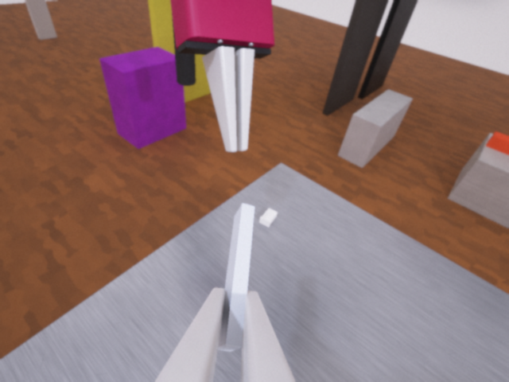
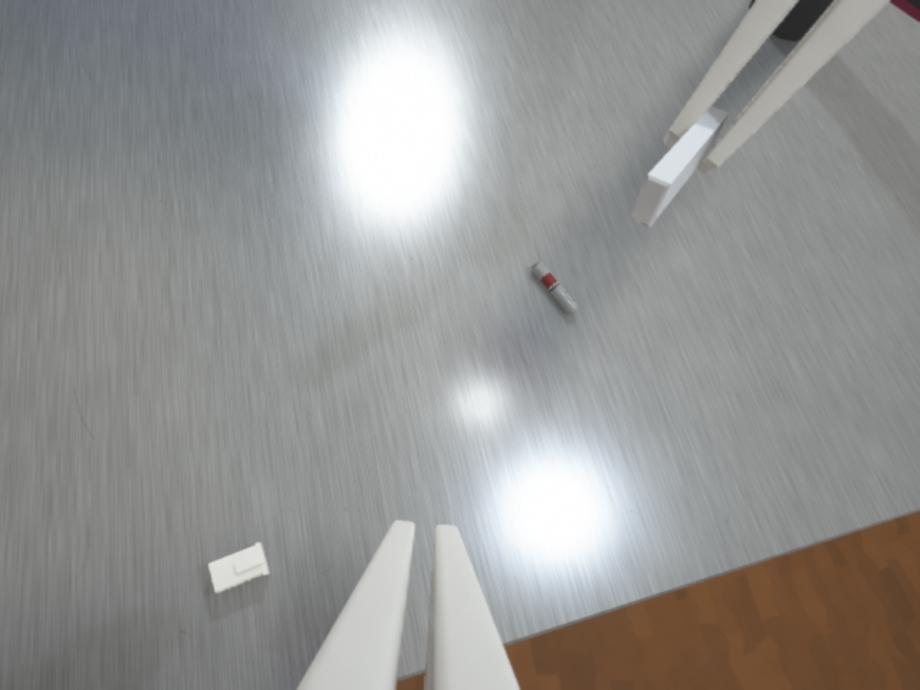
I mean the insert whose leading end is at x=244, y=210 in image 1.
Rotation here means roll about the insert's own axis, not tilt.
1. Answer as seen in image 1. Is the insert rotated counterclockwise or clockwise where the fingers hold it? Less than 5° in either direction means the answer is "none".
Clockwise
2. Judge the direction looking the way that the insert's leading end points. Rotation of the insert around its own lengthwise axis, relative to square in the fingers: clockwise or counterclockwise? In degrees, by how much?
15° clockwise
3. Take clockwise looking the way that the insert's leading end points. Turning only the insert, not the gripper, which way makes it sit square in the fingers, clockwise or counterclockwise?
Counterclockwise
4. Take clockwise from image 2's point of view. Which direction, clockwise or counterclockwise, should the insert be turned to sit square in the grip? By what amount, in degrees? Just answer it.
15° clockwise
